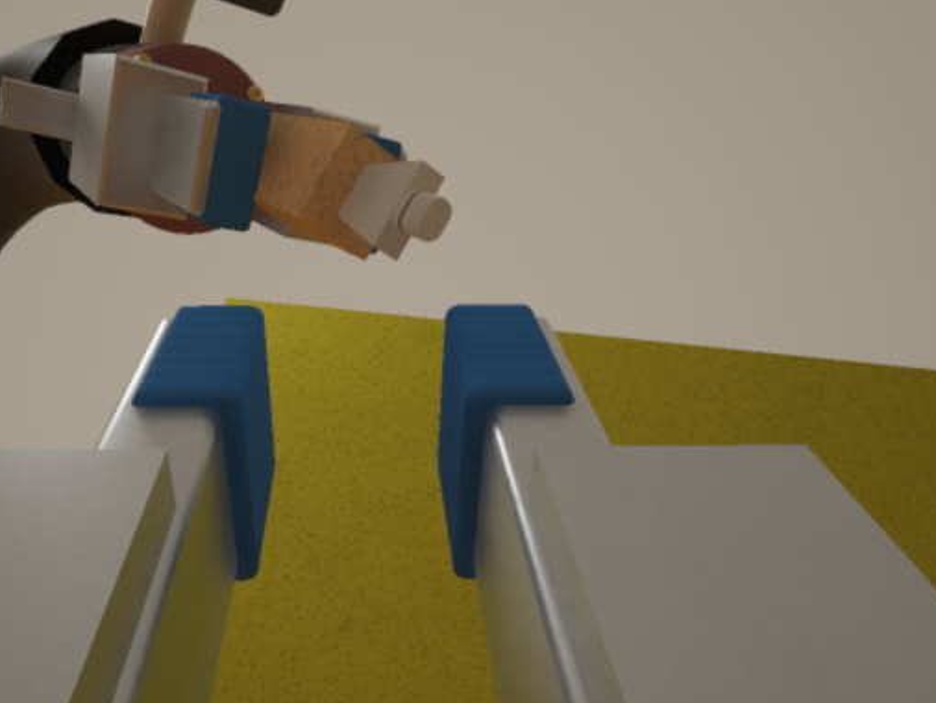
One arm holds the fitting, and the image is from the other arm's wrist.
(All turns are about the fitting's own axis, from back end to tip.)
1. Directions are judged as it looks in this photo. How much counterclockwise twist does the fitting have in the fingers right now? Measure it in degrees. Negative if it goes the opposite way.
-20

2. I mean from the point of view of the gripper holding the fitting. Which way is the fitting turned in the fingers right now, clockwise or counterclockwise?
Counterclockwise

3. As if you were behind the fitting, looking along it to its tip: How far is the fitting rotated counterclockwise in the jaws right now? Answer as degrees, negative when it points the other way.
20
